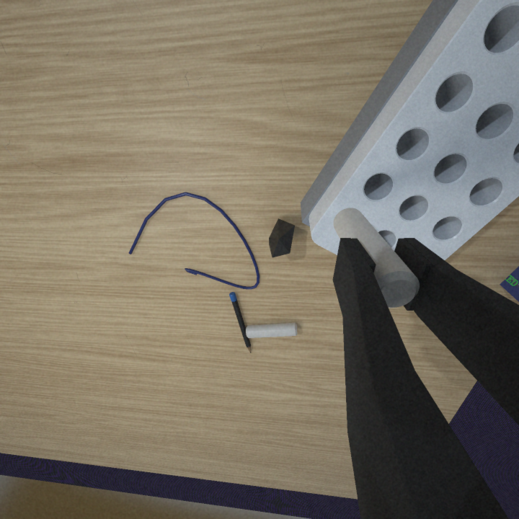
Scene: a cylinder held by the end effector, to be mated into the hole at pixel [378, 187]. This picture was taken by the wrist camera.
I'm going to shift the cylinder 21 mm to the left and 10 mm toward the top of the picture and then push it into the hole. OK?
Not yet. That move goes the wrong way. Tilt the cylinder's rear end 4.3° to the left, pivoting on its tip. Move the cylinder 21 mm to the right and 10 mm toward the top of the picture. Then guide it straight in.
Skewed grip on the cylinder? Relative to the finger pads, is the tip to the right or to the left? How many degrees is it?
right, 2.3°
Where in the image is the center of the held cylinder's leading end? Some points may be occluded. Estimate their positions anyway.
x=347, y=220
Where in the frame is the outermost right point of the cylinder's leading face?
x=358, y=220
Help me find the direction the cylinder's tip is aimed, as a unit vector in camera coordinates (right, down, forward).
[0.04, -0.50, 0.87]
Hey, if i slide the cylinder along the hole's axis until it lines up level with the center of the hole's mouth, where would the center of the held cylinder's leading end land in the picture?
x=339, y=202
